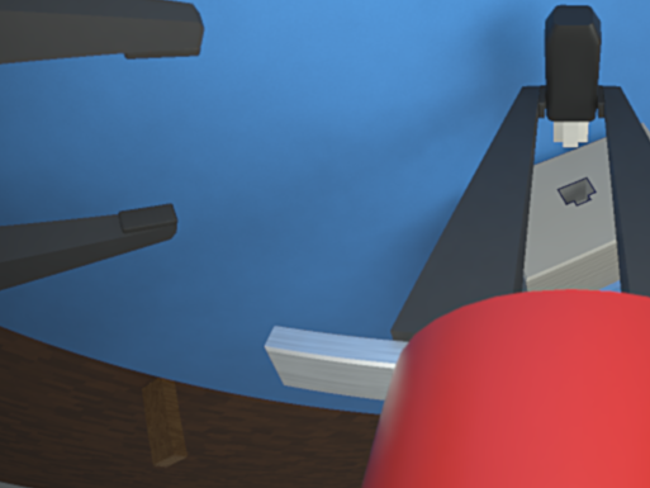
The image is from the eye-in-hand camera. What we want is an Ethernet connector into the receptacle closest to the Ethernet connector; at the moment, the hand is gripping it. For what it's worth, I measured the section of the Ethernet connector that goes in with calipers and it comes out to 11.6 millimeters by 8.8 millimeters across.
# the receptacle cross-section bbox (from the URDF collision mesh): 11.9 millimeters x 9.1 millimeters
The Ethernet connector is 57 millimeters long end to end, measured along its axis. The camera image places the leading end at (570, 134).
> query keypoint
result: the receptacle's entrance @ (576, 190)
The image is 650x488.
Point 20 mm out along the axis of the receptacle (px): (577, 160)
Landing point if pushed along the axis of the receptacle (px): (570, 180)

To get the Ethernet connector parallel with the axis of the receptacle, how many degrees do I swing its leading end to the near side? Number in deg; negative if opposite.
2.3

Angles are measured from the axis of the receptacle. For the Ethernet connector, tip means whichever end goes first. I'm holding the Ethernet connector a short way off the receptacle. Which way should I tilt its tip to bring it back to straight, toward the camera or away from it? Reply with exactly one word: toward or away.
toward

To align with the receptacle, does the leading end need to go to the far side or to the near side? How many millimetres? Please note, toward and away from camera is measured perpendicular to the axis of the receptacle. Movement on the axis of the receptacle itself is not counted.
5.0 mm to the near side

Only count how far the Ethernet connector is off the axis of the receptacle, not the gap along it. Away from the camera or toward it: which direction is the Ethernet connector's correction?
Toward the camera.

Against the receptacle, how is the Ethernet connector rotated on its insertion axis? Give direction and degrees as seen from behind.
Clockwise 26.3°

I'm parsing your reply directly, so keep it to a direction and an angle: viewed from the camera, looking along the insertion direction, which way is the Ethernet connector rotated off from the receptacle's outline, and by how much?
clockwise 26.3°

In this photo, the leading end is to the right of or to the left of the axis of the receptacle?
Left
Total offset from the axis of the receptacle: 5.6 mm
